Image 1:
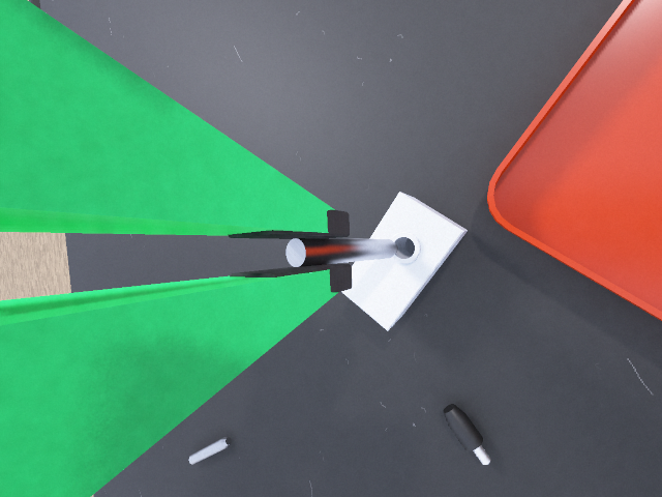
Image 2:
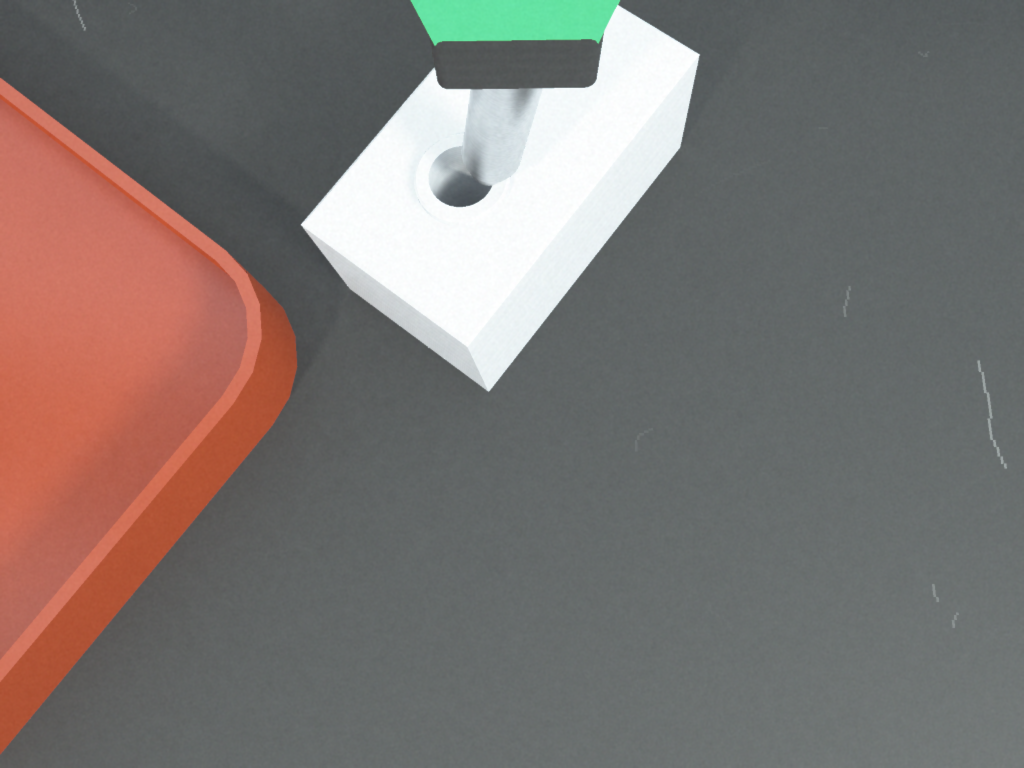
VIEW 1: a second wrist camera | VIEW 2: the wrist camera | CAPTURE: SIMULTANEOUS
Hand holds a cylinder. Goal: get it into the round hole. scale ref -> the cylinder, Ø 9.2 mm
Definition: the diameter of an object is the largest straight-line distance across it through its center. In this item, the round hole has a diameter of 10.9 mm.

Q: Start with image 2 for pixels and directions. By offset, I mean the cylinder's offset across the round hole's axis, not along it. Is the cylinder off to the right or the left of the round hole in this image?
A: The right
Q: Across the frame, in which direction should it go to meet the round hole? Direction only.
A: left
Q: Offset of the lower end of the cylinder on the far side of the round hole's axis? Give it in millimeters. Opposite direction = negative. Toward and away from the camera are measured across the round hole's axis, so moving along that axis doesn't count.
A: -1.3
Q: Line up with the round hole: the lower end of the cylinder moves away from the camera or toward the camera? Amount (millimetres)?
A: 1.3 mm away
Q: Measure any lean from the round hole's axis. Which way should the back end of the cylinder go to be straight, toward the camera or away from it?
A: Away from the camera, by 6°.
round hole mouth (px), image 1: (403,248)
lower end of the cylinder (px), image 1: (392,248)
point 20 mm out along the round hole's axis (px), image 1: (391,251)
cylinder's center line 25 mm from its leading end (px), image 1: (364,249)
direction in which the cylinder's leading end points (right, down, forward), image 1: [0.65, -0.02, 0.76]
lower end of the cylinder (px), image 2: (488,168)
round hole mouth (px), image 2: (461,176)
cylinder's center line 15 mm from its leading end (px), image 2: (498,125)
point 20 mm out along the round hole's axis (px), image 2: (442,111)
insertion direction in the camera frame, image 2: [0.08, 0.23, 0.97]
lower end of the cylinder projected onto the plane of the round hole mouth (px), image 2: (489,176)
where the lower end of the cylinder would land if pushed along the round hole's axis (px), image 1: (394,248)
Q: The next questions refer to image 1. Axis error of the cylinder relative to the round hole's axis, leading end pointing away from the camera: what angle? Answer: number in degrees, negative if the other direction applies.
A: -11
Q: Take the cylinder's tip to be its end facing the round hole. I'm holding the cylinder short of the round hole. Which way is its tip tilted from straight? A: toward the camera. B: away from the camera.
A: A
